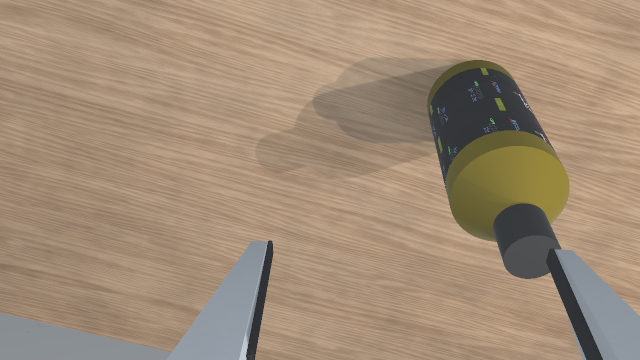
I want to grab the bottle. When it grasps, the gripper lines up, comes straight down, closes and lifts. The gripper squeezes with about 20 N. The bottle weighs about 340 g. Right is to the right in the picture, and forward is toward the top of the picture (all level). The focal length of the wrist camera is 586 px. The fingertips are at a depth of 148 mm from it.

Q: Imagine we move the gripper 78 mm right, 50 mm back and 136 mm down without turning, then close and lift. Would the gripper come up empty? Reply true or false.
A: true

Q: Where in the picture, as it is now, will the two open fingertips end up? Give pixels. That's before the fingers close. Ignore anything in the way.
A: (468, 152) and (611, 155)
